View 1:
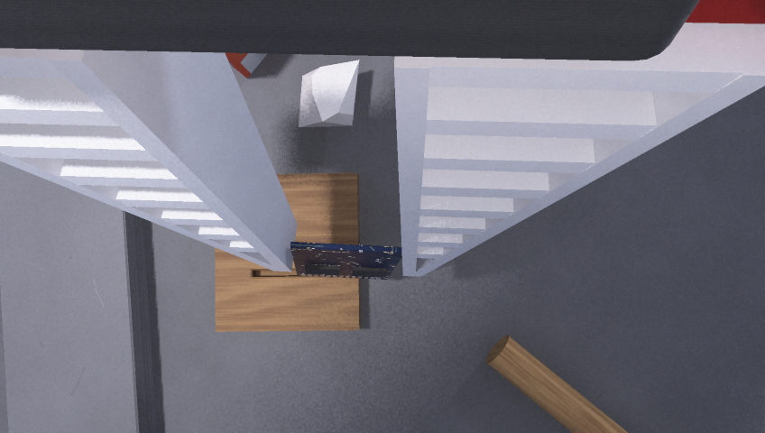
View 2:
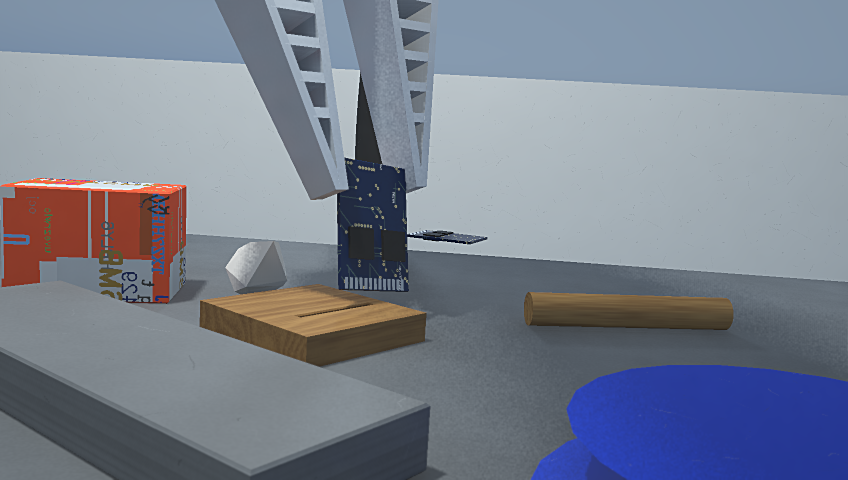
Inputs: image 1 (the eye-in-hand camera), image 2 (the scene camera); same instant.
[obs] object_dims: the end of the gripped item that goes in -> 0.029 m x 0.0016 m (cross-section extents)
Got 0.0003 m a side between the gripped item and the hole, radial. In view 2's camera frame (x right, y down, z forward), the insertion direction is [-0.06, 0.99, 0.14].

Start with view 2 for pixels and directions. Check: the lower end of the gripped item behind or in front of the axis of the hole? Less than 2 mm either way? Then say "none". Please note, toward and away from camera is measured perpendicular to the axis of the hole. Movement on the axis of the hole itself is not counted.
behind
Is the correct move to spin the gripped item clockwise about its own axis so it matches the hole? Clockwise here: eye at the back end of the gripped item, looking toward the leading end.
no
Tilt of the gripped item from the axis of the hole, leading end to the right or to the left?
right
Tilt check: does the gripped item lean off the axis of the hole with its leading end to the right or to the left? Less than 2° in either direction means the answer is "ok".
right
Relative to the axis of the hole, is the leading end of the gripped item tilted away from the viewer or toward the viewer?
toward
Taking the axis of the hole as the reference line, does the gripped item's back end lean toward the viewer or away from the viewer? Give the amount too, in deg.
away, 16°
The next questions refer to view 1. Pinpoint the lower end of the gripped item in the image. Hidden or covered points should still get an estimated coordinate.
(342, 275)
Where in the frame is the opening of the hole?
(295, 273)
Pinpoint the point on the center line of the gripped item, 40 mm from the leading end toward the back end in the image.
(347, 249)
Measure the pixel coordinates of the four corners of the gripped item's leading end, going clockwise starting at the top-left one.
(297, 270), (387, 274), (386, 279), (297, 275)
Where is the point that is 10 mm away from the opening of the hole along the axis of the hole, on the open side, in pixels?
(289, 275)
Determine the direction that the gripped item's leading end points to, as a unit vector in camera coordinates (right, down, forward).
[-0.11, 0.27, 0.96]
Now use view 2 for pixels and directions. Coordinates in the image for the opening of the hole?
(336, 309)
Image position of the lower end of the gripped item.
(374, 290)
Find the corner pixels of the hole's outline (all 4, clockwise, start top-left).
(295, 315), (368, 302), (372, 304), (300, 316)
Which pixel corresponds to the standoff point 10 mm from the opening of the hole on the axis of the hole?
(337, 277)
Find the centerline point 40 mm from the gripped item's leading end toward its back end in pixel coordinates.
(372, 170)
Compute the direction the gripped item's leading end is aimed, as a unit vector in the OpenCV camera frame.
[0.03, 0.99, -0.13]
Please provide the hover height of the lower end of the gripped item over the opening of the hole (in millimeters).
4 mm
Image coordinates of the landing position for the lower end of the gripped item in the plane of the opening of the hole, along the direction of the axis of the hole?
(374, 303)
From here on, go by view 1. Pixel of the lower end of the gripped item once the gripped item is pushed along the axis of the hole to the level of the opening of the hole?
(343, 274)
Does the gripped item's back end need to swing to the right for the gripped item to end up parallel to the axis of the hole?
no
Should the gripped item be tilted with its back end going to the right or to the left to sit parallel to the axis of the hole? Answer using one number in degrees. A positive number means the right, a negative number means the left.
-8
